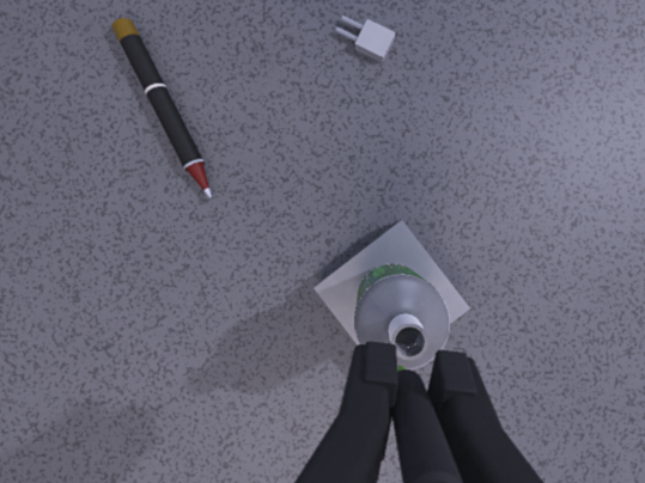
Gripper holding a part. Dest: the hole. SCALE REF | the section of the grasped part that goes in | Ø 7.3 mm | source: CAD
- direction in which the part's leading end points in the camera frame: [-0.01, -0.01, 1.00]
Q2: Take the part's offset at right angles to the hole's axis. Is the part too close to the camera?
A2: No.
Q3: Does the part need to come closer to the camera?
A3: Yes.
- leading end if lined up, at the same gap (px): (413, 350)
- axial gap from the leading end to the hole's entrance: 11.1 mm
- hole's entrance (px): (409, 341)
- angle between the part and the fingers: 21°
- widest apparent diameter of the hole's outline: 30 px
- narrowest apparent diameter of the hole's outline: 29 px
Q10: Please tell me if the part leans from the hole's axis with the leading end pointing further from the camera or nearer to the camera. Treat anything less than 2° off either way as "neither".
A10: neither
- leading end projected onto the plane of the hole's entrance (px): (397, 357)
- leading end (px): (400, 367)
